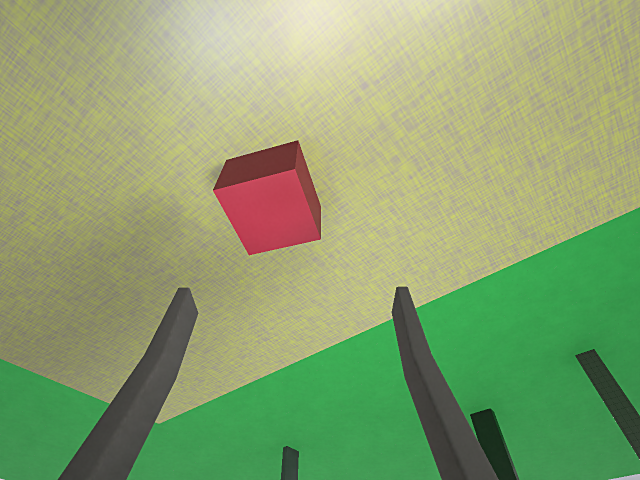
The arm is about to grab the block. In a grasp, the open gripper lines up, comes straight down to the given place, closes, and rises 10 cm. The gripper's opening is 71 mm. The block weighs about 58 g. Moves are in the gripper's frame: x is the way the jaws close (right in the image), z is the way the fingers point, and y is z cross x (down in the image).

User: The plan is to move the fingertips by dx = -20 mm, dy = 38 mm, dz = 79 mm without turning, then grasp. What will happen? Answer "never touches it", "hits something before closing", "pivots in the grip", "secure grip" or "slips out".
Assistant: slips out
